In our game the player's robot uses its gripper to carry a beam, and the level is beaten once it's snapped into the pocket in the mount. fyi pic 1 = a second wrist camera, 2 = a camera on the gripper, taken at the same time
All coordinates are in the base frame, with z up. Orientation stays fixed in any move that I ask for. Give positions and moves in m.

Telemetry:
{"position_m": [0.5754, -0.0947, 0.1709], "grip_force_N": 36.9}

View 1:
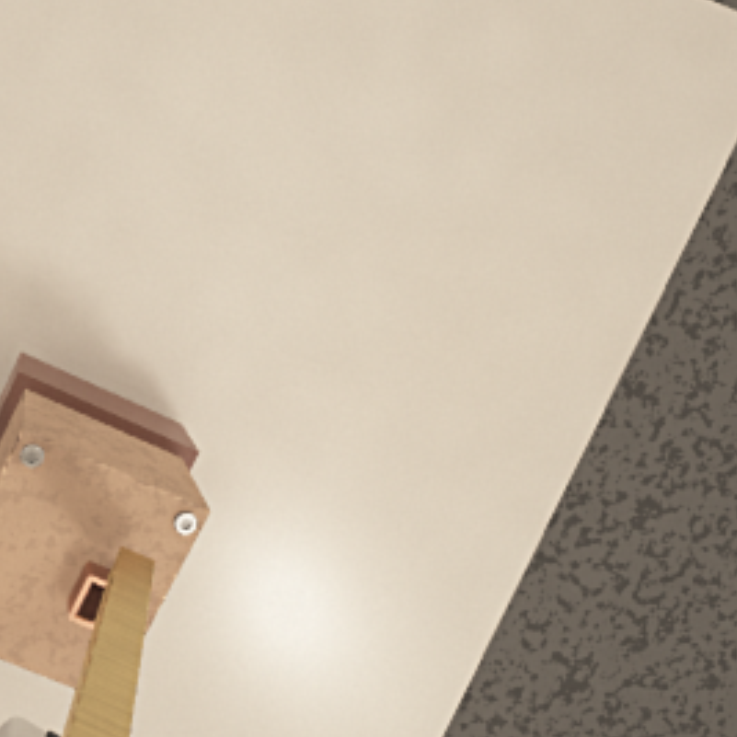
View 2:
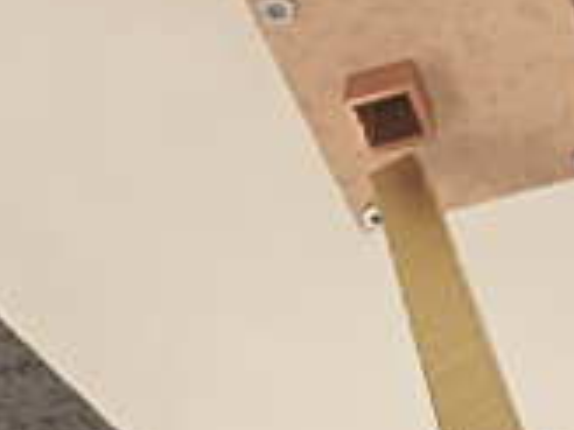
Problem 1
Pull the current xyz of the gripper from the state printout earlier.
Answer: [0.5754, -0.0947, 0.1709]
